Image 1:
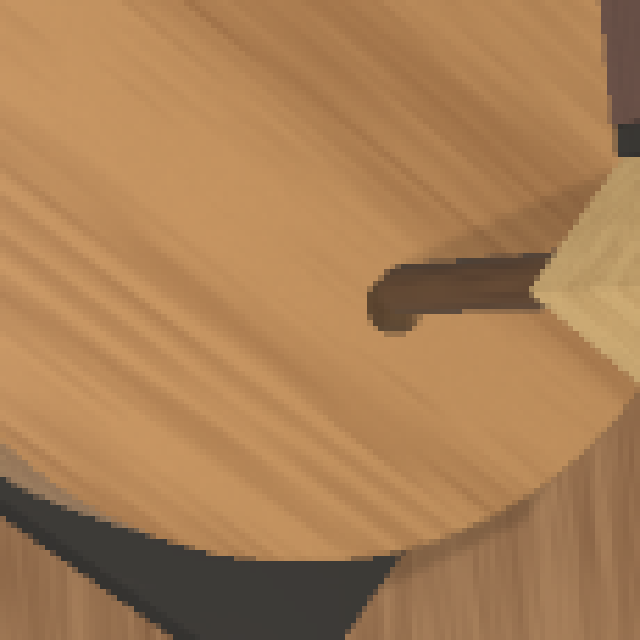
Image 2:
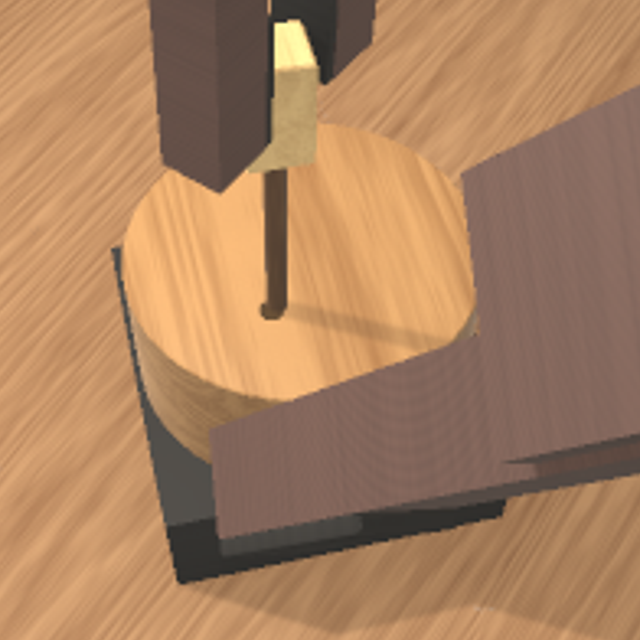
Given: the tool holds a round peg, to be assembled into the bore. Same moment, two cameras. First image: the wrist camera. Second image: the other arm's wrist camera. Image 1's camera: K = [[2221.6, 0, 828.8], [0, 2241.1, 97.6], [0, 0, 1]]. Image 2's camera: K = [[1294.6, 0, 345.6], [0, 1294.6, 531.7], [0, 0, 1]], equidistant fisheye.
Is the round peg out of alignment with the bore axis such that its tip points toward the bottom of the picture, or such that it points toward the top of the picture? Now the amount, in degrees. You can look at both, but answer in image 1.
down, 0.2°
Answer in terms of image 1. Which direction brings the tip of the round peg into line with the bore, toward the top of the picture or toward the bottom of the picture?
down
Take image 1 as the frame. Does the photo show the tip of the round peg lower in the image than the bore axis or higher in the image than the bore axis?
higher
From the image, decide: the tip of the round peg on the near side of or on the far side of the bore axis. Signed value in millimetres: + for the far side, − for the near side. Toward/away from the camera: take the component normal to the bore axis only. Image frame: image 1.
0.3
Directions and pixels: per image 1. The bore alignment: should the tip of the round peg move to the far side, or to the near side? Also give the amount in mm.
near side, 0.3 mm
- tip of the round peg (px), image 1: (403, 289)
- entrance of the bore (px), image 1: (395, 304)
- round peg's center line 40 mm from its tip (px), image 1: (606, 277)
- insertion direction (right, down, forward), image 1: [-0.50, 0.09, 0.86]
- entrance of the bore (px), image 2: (272, 310)
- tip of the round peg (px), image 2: (276, 303)
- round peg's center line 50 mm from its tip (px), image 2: (274, 123)
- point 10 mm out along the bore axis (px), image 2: (270, 278)
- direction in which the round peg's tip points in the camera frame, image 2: [-0.03, 0.45, 0.89]
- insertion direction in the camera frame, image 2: [-0.02, 0.46, 0.89]
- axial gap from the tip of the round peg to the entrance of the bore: 1.1 mm
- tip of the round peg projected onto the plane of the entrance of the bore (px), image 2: (277, 307)
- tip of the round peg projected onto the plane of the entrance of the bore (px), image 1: (399, 289)
